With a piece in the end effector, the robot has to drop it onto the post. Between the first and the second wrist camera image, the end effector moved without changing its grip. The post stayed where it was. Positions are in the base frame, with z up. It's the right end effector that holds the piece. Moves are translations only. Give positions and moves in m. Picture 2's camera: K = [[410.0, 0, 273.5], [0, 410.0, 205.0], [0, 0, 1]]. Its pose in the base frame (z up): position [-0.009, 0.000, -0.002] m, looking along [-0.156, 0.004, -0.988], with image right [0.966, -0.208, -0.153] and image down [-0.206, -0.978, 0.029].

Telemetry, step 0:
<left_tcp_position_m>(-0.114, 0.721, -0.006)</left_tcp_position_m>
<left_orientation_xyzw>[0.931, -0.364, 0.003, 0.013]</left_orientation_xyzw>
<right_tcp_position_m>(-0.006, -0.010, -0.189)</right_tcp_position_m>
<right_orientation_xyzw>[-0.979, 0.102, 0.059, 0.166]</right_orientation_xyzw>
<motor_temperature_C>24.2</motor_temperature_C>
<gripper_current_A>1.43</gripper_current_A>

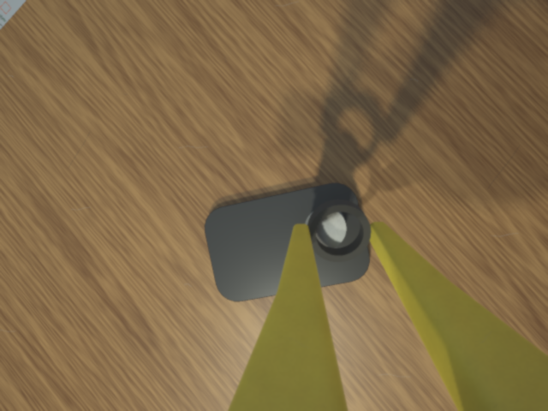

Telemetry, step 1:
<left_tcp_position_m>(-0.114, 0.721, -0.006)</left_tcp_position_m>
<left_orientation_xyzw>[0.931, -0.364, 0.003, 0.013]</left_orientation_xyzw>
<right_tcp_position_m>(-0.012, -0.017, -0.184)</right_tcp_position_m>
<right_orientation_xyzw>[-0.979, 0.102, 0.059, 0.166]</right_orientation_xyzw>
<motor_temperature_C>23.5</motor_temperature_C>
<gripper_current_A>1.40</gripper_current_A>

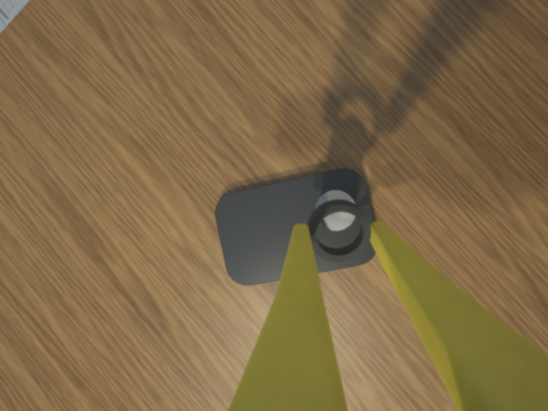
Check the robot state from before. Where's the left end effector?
(-0.114, 0.721, -0.006)

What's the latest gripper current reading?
1.40 A
